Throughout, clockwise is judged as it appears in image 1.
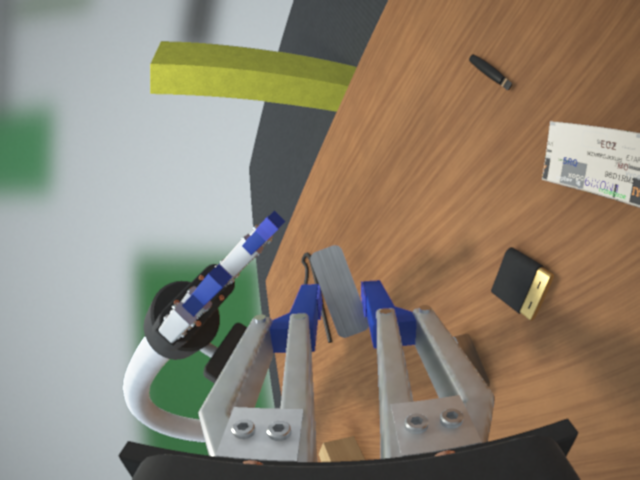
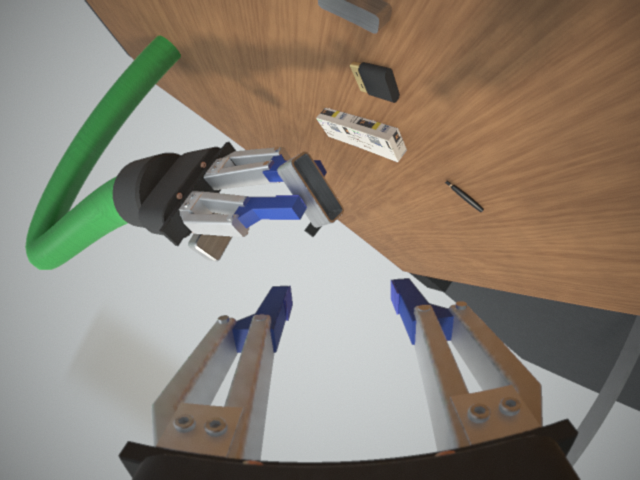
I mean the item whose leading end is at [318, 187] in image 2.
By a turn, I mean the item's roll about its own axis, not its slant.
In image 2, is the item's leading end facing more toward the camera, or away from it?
toward

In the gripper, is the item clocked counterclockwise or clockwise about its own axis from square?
counterclockwise

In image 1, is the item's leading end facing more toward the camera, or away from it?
away

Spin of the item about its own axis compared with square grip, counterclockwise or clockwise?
counterclockwise
